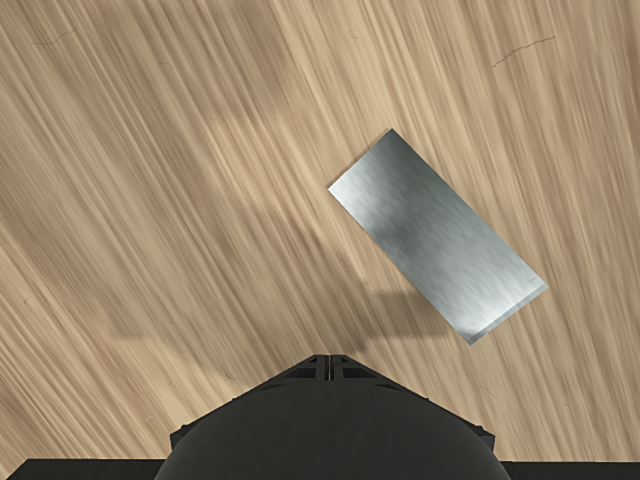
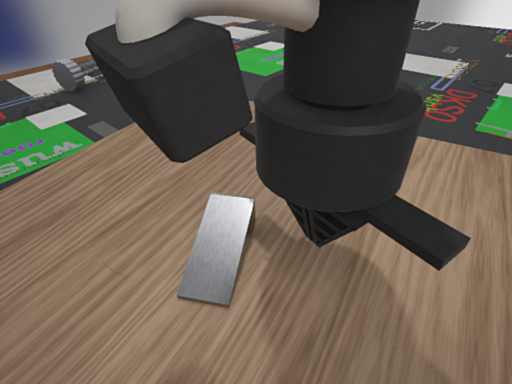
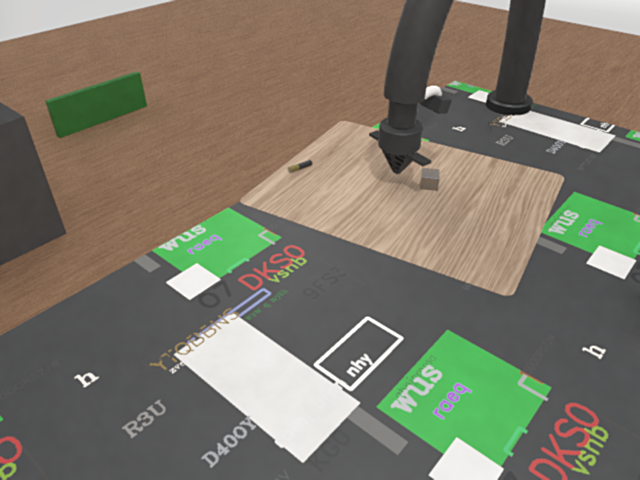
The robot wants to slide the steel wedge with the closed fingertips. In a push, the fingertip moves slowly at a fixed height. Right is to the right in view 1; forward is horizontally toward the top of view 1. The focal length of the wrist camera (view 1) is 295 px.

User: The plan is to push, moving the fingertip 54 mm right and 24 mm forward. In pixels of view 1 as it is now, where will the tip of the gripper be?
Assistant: (495, 301)

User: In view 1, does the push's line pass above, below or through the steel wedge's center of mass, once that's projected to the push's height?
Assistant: Below it

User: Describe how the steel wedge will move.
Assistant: It slides, and turns counterclockwise by about 40° (seen from above).
